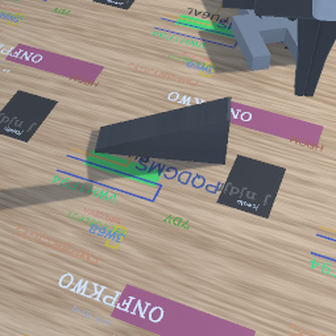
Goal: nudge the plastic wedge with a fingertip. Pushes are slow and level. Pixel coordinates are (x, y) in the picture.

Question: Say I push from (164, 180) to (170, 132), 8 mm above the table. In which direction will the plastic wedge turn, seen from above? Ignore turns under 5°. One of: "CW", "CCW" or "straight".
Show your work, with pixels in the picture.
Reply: In the picture, it goes mostly up.
The center of mass is at (180, 134). Projected to the push's height, it's at (180, 140).
The push's line passes left of the center of mass.
Pushing up, left of the center of mass, turns it clockwise.
Answer: CW
